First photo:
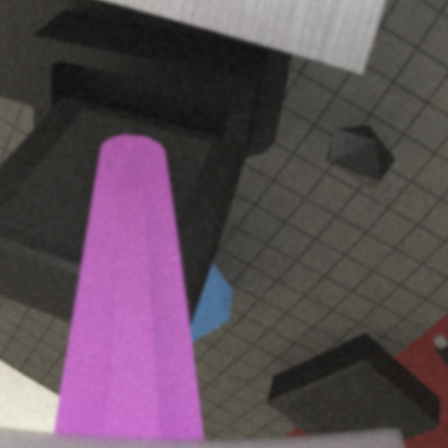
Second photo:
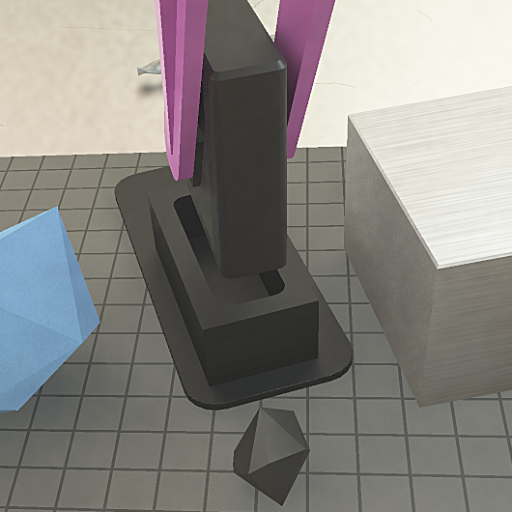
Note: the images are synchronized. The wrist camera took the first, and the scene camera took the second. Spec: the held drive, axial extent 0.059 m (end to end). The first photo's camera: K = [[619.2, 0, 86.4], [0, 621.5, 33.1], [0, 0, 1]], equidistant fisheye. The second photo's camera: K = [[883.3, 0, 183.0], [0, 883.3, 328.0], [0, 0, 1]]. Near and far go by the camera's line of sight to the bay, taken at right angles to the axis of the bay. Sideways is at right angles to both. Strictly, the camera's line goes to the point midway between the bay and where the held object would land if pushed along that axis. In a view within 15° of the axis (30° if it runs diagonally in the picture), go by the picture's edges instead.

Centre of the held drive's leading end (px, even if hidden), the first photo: (148, 143)
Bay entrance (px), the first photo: (135, 108)
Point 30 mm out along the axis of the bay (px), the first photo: (96, 162)
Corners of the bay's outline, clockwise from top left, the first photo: (50, 58), (230, 97), (221, 158), (51, 116)
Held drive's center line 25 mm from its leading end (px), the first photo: (117, 196)
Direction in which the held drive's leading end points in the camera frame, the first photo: [0.38, -0.36, 0.85]
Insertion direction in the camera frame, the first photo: [0.40, -0.37, 0.84]
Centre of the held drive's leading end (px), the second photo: (231, 217)
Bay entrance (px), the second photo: (225, 242)
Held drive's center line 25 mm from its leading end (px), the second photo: (227, 141)
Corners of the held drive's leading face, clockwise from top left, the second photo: (186, 173), (234, 164), (282, 268), (227, 279)
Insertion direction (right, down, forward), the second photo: [0.10, 0.72, 0.69]
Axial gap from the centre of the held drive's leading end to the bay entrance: 16 mm
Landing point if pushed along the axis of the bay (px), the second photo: (234, 261)
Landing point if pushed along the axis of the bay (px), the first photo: (165, 115)
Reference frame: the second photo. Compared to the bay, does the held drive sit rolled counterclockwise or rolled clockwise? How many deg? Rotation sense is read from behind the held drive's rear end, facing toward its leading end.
2° clockwise
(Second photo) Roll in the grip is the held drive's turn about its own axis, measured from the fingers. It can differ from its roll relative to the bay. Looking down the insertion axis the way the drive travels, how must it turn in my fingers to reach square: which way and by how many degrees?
Counterclockwise, 2 degrees
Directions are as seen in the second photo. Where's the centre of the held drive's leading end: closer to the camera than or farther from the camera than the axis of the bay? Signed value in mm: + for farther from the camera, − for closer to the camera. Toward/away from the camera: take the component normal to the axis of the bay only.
-9
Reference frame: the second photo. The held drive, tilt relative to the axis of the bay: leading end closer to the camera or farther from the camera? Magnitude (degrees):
1° farther
